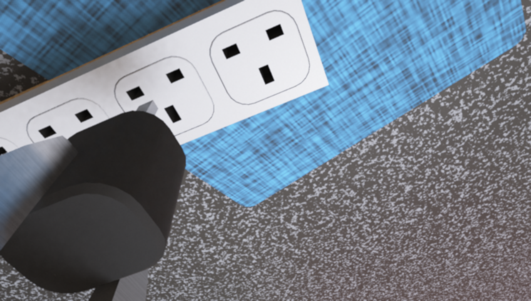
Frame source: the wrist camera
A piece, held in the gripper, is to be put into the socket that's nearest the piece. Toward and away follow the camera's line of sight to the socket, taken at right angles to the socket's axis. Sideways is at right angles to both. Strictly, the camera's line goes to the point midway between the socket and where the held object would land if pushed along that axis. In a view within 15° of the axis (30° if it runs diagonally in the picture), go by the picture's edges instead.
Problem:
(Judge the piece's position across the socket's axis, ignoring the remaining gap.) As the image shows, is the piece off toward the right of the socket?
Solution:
No
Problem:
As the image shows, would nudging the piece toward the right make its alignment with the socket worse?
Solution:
No
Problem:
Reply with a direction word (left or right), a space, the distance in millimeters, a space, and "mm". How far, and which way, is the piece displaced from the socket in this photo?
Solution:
left 4 mm
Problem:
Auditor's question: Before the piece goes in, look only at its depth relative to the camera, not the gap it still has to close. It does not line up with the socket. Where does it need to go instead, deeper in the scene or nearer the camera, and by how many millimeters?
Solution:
Nearer the camera, 3 mm
